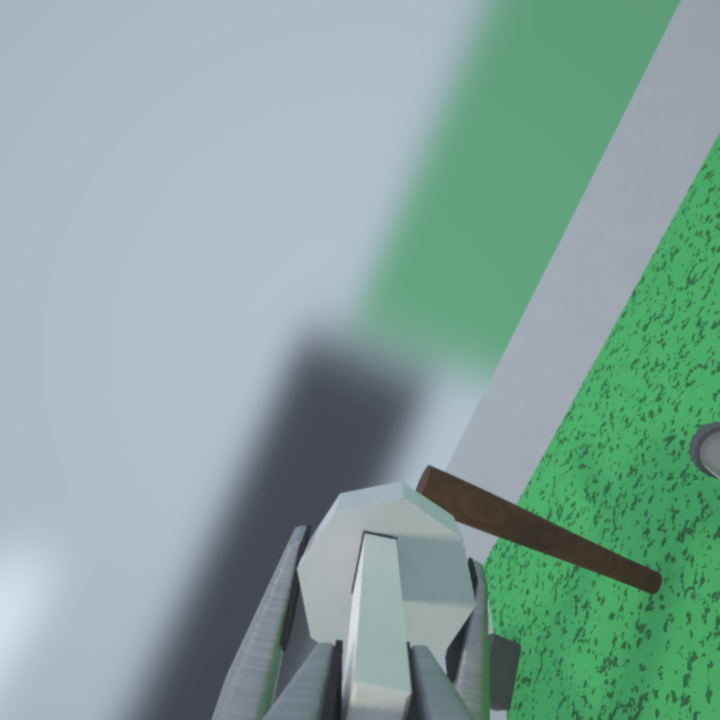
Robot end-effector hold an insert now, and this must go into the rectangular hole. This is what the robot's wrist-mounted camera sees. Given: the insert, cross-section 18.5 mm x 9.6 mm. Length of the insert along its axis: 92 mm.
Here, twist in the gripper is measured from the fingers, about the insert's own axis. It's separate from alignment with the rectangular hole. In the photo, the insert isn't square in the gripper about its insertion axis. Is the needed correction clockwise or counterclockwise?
Counterclockwise

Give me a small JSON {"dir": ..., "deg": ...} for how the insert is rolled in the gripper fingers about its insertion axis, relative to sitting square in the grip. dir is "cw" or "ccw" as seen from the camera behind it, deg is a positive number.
{"dir": "cw", "deg": 10.0}
